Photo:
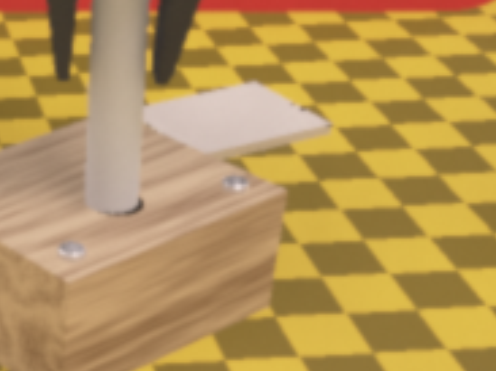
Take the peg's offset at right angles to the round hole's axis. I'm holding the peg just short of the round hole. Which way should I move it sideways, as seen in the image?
Right.
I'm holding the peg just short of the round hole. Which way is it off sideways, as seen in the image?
Left.
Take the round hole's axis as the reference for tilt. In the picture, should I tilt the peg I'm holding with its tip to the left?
Yes
